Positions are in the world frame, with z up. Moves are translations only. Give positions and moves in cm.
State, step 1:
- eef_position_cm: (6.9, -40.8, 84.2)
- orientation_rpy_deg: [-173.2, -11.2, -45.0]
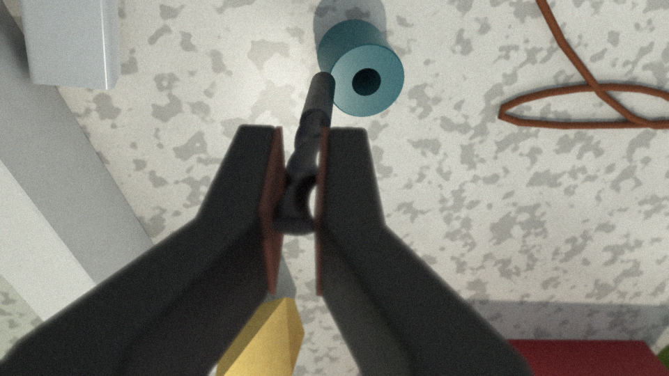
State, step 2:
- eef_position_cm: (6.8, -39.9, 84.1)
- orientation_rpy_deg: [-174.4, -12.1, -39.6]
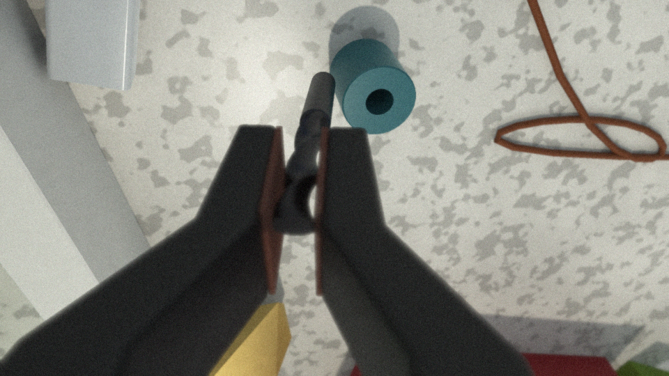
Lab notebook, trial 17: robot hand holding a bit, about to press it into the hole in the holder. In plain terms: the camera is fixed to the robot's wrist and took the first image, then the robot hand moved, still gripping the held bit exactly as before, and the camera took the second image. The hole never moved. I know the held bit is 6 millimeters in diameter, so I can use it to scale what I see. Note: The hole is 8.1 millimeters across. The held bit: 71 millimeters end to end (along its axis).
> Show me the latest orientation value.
[-174.4, -12.1, -39.6]
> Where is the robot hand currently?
(6.8, -39.9, 84.1)
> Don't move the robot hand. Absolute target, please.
(6.8, -39.9, 84.1)
